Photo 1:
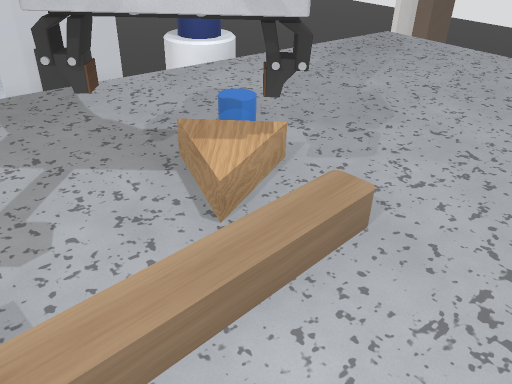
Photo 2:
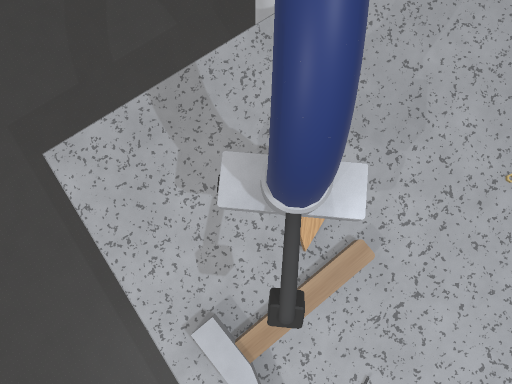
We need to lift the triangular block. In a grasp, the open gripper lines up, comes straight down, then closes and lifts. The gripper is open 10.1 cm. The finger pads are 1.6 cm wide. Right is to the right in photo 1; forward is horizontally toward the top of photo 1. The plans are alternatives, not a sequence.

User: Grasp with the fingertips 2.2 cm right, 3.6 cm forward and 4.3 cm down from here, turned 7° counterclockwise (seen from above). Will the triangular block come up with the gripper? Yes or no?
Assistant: No

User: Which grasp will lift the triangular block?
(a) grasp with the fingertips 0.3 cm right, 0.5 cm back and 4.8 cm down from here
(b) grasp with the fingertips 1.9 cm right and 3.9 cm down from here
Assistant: (b)

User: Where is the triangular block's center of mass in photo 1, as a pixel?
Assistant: (228, 156)

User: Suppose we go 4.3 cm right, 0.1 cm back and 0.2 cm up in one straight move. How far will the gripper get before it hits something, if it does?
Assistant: All the way

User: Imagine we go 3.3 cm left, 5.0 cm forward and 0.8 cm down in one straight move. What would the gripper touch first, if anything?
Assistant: Nothing

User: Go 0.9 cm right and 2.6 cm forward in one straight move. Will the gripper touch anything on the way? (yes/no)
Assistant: no

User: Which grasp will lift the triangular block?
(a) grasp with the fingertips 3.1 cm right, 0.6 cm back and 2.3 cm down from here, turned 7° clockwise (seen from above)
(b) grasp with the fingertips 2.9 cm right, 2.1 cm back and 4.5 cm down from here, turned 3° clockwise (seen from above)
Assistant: (b)

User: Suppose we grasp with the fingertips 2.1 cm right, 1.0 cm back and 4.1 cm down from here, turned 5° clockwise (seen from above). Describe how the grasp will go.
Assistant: It's held firmly, and lifts cleanly.

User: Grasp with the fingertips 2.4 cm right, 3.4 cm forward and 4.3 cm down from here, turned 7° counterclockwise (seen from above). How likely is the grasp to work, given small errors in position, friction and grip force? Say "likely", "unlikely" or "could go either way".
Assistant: could go either way

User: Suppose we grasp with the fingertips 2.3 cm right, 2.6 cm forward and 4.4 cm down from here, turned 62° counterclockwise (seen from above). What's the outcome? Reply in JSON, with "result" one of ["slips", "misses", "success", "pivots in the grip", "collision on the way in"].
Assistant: {"result": "collision on the way in"}
